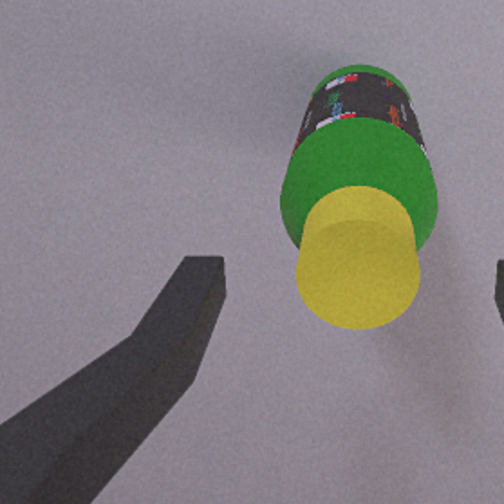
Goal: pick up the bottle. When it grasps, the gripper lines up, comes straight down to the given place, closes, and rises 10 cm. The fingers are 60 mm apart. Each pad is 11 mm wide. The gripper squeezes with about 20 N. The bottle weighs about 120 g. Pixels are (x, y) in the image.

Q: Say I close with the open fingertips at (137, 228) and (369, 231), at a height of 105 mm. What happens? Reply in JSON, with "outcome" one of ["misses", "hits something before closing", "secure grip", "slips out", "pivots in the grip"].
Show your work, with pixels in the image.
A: Way in: a finger hits the bottle at (370, 295).
Answer: {"outcome": "hits something before closing"}
